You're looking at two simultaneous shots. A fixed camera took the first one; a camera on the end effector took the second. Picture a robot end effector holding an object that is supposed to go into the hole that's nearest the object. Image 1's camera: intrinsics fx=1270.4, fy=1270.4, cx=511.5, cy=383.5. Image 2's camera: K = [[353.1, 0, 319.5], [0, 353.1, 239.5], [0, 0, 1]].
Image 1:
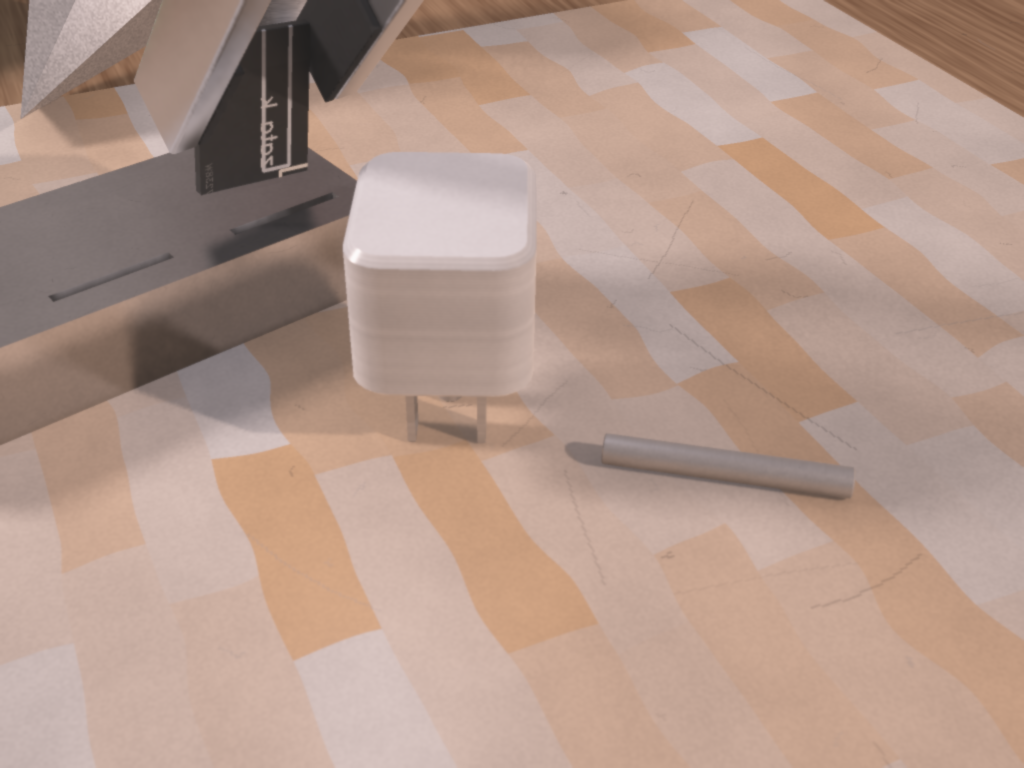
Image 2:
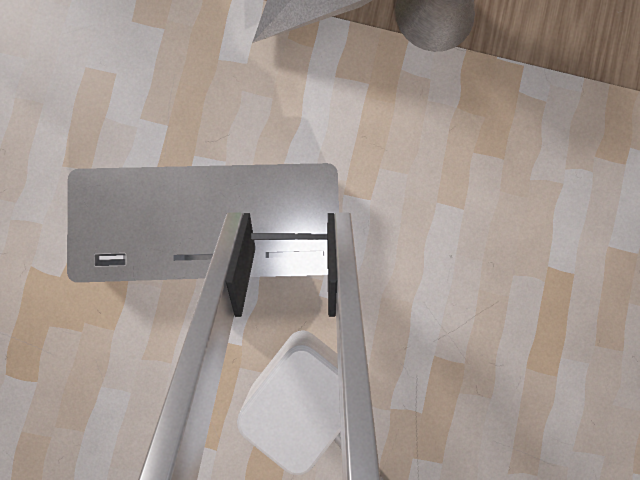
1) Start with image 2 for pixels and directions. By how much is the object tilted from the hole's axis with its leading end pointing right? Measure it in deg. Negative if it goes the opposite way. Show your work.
Leading end at (286, 237)
30 mm back along its center line: (289, 236)
If it were straight, that would be at (280, 231)
The difference has a component of 9.0 px right
At about 3.17 px/mm, that's 9.0 / 3.17 = 2.8 mm
Its back end leans asin(2.8 / 30) = 5° that way, so its leading end points left
Answer: -5
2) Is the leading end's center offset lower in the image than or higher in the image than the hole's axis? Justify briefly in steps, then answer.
Leading end at (286, 237), hole at (295, 254)
Gap along the axis ≈ 5.4 mm
Pushed straight in, it lands at (287, 238)
Its miss has a component of 15.8 px up in the image
Scale that way ≈ 2.41 px/mm
Offset = 15.8 / 2.41 = 6.6 mm
Answer: higher
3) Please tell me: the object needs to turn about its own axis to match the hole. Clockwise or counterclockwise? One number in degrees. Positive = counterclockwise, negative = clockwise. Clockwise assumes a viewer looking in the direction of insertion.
2
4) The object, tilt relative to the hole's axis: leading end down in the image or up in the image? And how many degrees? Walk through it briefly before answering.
Leading end at (286, 237)
30 mm back along its center line: (289, 236)
If it were straight, that would be at (280, 231)
The difference has a component of 4.8 px down in the image
At about 3.16 px/mm, that's 4.8 / 3.16 = 1.5 mm
Its back end leans asin(1.5 / 30) = 3° that way, so its leading end points up in the image
Answer: up, 3°
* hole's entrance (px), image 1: (285, 212)
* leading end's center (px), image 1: (252, 181)
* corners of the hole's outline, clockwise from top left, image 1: (229, 229), (332, 192), (338, 196), (235, 234)
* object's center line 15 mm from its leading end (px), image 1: (252, 112)
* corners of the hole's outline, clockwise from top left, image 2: (265, 252), (324, 250), (324, 256), (265, 257)
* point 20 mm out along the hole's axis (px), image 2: (292, 253)
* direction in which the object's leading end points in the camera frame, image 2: [-0.13, 0.00, 0.99]
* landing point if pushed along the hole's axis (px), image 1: (255, 204)
